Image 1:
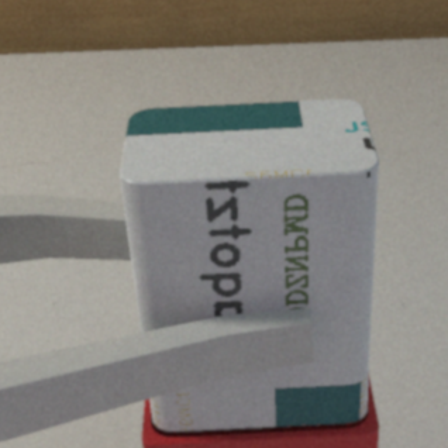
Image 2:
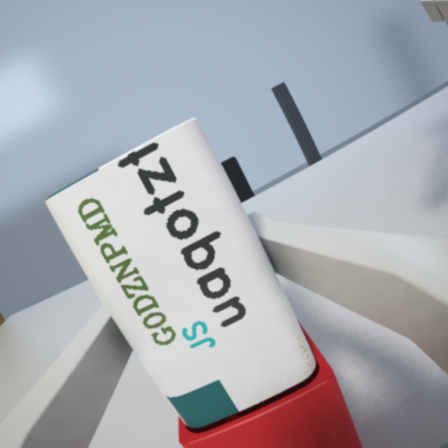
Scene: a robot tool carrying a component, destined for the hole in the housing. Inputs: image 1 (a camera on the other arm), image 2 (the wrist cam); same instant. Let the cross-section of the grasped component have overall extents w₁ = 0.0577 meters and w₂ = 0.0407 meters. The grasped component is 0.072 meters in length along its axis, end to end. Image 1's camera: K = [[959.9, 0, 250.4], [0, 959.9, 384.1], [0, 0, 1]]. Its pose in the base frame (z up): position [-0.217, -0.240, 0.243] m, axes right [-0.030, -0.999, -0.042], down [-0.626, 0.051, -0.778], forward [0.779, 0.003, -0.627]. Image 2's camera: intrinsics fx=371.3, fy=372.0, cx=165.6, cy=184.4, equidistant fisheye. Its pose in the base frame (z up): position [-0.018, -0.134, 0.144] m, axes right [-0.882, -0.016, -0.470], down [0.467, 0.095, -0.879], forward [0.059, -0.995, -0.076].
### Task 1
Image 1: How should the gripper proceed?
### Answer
It's lined up and straight, so slide it straight in.
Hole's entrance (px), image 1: (257, 383)
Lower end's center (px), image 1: (257, 380)
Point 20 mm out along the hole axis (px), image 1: (254, 325)
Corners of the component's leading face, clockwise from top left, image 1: (159, 343), (351, 334), (367, 422), (153, 432)
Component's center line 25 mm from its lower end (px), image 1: (254, 306)
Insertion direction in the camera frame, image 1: [0.04, 0.78, 0.63]
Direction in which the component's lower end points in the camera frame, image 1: [0.04, 0.78, 0.63]
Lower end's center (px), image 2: (237, 353)
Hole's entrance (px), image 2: (238, 356)
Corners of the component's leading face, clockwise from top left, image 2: (182, 338), (270, 294), (320, 371), (186, 432)
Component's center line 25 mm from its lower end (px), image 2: (204, 294)
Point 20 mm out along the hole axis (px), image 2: (213, 310)
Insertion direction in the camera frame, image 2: [0.47, 0.88, 0.08]
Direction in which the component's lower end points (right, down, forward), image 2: [0.47, 0.88, 0.07]
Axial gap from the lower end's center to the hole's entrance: 0.12 cm
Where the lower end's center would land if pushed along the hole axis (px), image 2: (238, 355)
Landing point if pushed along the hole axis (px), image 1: (258, 383)
